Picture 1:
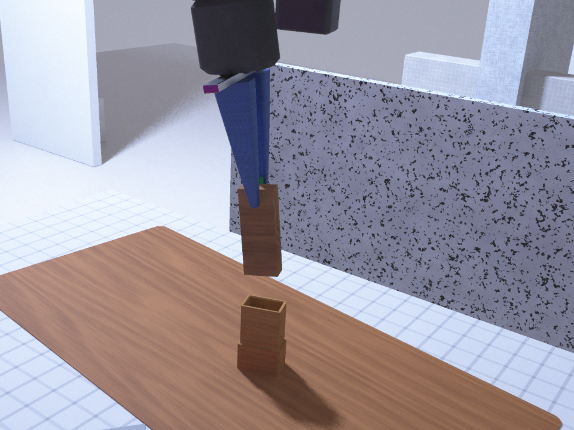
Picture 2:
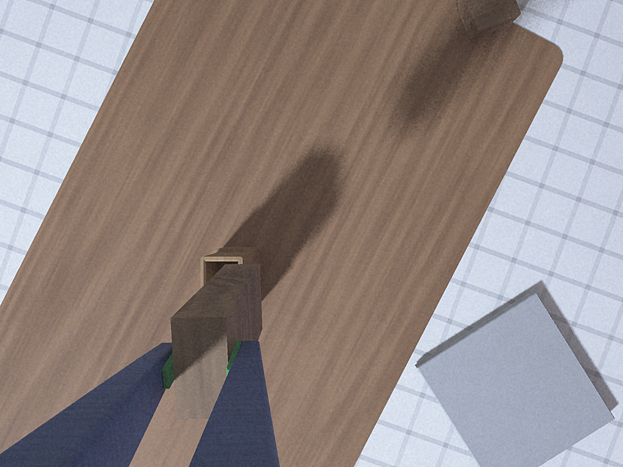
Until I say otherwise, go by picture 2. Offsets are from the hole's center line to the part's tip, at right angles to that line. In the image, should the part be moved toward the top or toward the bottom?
Bottom
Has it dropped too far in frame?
No
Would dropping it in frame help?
Yes
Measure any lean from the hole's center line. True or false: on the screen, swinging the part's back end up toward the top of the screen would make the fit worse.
False
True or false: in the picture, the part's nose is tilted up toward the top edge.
True
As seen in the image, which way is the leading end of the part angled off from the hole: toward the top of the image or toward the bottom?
top
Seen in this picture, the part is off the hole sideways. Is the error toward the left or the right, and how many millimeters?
Toward the right, 17.0 mm
